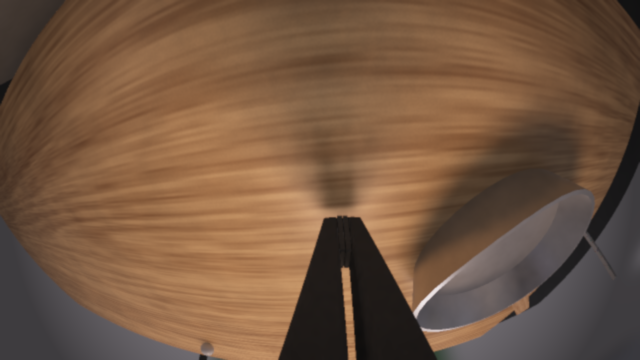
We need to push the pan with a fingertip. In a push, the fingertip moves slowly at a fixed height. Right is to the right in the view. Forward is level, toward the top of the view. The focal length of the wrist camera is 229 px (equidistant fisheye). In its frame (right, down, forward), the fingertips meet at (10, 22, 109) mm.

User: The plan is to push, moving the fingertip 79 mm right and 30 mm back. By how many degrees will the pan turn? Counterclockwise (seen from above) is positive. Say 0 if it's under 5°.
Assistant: 0
